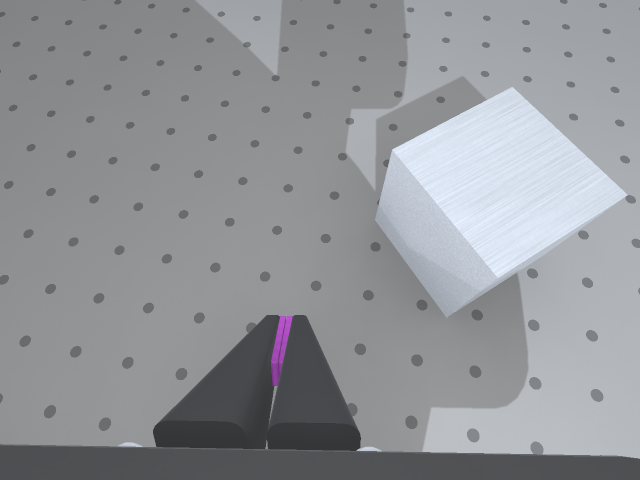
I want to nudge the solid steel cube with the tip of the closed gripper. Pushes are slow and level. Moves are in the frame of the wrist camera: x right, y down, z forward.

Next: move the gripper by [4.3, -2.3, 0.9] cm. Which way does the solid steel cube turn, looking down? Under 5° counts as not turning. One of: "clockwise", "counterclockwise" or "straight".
straight

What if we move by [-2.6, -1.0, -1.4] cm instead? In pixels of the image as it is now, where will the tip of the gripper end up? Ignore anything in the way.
[172, 298]

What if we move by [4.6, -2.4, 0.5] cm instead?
[450, 238]

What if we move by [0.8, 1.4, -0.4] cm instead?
[316, 385]

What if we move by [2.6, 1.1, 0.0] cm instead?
[382, 367]
